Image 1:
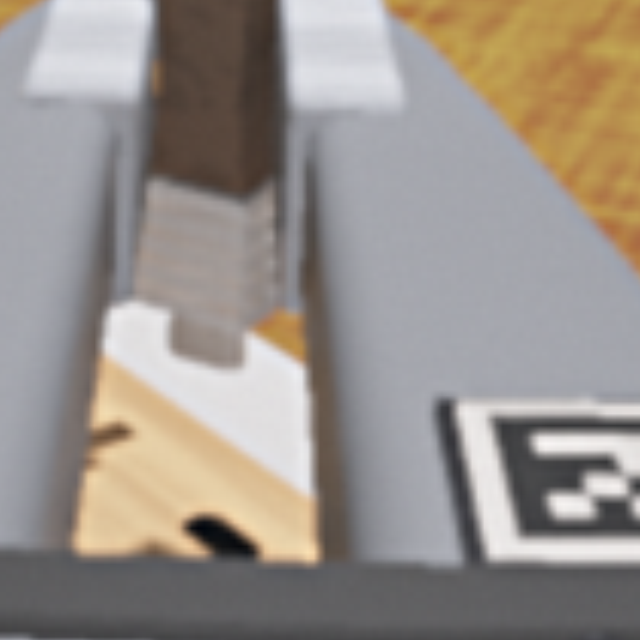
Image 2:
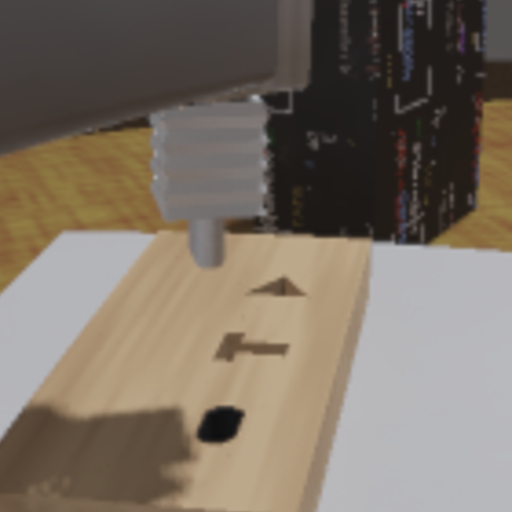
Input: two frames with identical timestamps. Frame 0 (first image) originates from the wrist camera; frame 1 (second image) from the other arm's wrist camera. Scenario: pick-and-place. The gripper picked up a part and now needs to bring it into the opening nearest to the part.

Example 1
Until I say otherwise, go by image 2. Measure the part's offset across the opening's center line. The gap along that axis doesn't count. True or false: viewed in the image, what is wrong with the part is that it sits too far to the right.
False

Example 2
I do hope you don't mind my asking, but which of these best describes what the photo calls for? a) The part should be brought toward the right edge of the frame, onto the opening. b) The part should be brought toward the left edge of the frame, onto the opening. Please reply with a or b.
a

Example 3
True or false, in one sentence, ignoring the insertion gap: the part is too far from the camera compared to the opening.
True, it is too far from the camera.

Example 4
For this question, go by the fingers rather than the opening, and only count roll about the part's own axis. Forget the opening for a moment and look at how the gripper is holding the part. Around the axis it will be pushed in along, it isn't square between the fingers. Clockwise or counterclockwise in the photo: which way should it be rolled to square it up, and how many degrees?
counterclockwise, 31 degrees

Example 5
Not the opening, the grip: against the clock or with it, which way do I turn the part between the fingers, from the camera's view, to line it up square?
against

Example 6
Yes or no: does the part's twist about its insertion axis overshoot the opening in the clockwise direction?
No

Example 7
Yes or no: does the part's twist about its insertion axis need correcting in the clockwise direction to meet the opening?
Yes

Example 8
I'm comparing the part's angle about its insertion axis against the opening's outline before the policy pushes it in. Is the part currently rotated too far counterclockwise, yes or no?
Yes.
